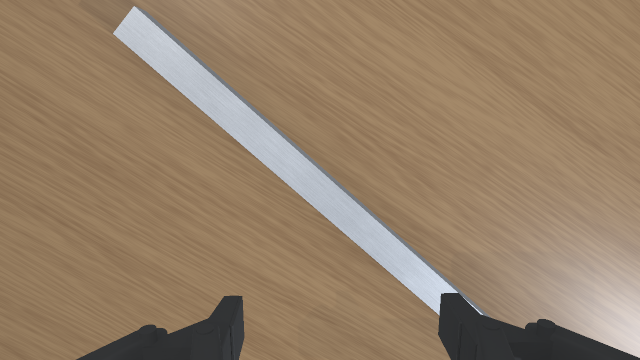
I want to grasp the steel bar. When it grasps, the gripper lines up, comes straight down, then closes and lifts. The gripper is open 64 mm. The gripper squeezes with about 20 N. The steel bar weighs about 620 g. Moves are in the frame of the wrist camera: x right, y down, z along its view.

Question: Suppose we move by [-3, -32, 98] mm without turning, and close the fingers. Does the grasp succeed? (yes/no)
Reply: no

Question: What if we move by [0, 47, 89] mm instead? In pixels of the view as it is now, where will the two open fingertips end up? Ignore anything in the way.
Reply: [273, 349] and [392, 347]

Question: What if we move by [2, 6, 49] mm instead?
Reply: [269, 292] and [412, 291]

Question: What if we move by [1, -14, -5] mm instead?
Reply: [243, 277] and [445, 275]
